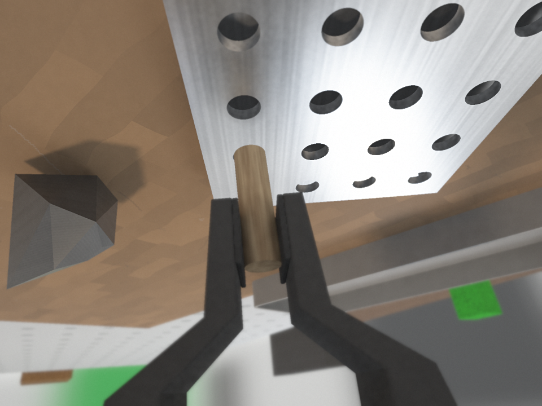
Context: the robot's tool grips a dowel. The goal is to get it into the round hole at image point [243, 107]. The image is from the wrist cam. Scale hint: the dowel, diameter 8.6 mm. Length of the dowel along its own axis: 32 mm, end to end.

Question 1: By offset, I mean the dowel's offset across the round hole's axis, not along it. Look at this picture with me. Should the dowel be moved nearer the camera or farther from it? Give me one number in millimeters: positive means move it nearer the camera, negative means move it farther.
+9.6 mm

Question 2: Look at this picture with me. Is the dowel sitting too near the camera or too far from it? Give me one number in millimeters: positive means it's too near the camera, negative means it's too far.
-9.6 mm

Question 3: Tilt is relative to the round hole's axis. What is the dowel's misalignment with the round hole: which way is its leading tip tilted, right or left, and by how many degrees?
Left, 2 degrees

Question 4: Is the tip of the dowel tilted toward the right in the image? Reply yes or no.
no

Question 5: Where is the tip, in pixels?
(249, 154)

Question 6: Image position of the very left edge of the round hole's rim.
(226, 109)

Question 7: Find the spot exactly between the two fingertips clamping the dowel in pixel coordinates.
(257, 215)

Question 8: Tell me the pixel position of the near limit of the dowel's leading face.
(248, 144)

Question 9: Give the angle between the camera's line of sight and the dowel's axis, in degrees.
53

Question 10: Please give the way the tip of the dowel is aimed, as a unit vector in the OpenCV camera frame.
[-0.13, -0.87, 0.48]

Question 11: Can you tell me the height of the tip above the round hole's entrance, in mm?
8.0

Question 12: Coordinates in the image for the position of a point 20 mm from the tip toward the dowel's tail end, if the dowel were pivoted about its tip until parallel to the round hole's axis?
(255, 220)

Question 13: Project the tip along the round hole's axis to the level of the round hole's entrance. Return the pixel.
(247, 131)

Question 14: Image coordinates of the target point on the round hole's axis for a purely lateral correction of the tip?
(246, 131)
